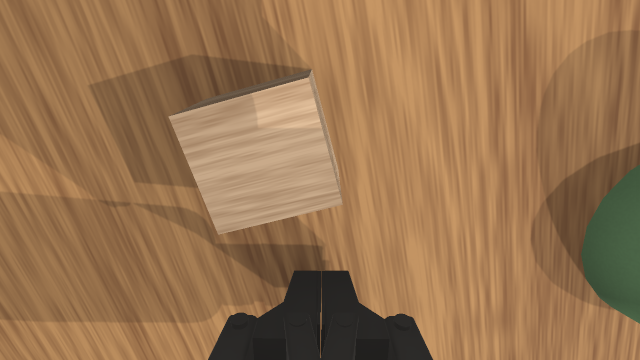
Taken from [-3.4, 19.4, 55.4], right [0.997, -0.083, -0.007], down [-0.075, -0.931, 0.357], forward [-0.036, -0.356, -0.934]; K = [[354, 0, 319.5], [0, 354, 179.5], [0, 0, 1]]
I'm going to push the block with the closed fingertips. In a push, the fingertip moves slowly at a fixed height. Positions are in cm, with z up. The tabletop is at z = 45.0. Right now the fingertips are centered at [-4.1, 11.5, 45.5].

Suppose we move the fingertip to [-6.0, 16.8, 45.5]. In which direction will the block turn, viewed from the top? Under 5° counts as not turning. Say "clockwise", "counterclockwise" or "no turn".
clockwise

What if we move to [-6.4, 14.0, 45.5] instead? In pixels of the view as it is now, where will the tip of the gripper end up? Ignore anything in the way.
[241, 233]

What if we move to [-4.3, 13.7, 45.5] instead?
[307, 237]

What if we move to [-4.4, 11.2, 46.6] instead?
[311, 323]
